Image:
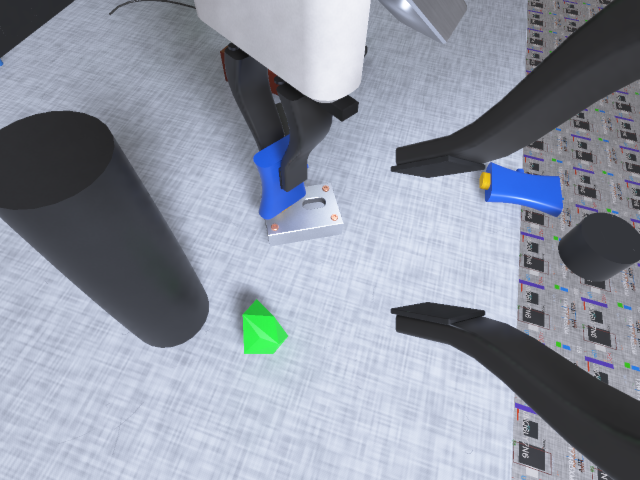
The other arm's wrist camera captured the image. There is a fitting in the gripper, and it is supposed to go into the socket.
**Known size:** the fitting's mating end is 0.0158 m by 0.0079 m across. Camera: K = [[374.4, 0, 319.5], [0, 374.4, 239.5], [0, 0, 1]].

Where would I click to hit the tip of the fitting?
(282, 206)

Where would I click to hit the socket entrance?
(314, 203)

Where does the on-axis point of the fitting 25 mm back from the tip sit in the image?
(282, 185)

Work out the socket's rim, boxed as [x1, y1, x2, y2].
[302, 197, 325, 208]

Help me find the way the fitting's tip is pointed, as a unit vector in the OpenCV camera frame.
[-0.09, 0.49, 0.87]

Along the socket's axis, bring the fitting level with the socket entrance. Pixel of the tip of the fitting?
(282, 206)

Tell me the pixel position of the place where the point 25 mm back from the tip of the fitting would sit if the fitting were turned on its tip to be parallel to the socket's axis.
(281, 184)

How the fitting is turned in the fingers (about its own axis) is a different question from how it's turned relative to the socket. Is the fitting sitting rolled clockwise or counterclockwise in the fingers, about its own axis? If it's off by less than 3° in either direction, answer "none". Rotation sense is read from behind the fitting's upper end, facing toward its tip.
none

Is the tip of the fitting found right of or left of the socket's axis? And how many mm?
22.7 mm left

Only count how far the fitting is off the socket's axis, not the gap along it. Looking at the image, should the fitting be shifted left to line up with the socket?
No

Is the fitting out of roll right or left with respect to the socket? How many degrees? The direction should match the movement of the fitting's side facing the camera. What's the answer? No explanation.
29° right

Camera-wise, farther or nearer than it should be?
Nearer

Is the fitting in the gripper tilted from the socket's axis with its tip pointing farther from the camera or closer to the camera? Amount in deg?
2° farther

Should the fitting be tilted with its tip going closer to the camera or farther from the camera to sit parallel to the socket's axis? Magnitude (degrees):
2° closer

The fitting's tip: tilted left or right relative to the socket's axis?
Left
